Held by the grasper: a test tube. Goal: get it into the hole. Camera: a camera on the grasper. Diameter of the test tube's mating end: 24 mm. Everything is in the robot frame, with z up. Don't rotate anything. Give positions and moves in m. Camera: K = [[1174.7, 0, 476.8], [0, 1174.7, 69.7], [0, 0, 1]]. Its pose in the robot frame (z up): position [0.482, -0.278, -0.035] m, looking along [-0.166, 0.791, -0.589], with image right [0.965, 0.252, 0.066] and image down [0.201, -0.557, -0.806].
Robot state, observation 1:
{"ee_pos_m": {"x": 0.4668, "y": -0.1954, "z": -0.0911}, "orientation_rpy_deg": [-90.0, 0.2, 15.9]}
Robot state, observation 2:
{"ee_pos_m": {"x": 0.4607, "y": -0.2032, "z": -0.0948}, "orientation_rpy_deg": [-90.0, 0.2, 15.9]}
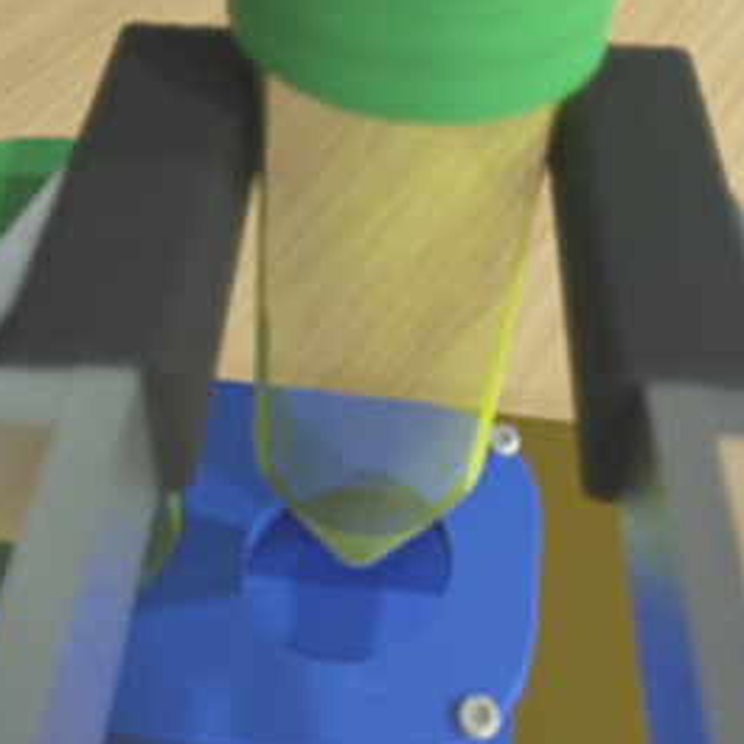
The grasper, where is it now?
{"x": 0.4607, "y": -0.2032, "z": -0.0948}
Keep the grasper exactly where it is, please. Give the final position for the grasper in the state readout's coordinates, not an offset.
{"x": 0.4607, "y": -0.2032, "z": -0.0948}
